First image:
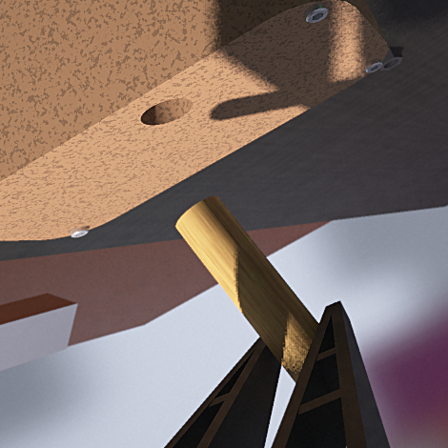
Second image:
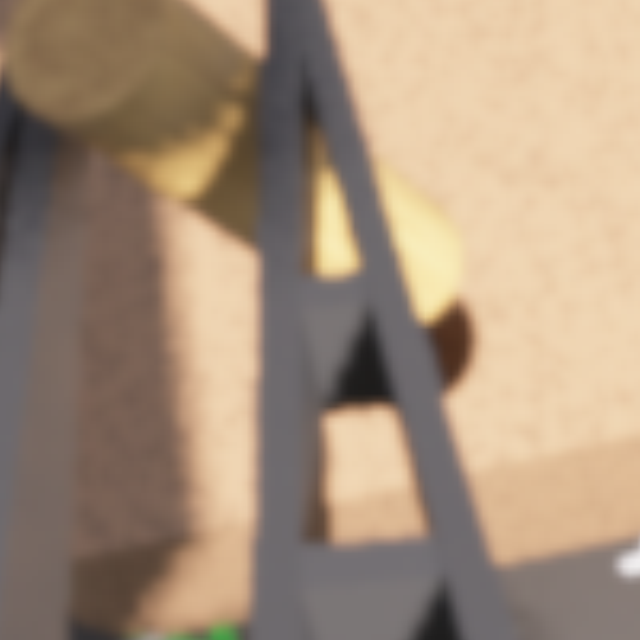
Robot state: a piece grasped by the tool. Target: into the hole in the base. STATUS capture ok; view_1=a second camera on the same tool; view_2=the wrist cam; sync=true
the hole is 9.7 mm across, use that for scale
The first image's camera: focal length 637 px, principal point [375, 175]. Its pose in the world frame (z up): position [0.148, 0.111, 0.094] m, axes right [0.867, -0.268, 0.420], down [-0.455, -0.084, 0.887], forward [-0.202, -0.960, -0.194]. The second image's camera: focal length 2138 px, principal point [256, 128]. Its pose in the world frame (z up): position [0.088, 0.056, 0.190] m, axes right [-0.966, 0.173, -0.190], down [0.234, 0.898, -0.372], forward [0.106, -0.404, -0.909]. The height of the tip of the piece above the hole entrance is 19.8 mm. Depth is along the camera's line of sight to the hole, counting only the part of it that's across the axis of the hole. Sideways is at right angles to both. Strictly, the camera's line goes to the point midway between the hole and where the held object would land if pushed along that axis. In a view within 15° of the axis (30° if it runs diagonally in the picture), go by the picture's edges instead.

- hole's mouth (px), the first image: [167, 112]
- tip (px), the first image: [197, 212]
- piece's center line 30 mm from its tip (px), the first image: [304, 348]
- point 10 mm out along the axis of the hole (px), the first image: [187, 160]
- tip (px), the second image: [395, 261]
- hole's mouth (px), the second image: [410, 342]
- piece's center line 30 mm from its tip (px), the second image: [164, 91]
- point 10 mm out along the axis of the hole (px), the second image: [391, 300]
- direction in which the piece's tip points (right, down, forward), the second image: [0.44, 0.34, 0.83]
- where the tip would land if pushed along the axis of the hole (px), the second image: [432, 350]
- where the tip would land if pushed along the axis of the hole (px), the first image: [158, 114]
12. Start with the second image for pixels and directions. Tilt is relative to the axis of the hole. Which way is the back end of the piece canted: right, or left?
It's canted left.
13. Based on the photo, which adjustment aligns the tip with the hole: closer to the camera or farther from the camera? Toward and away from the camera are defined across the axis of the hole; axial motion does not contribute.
farther
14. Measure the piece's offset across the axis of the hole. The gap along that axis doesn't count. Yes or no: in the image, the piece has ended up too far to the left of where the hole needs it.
No
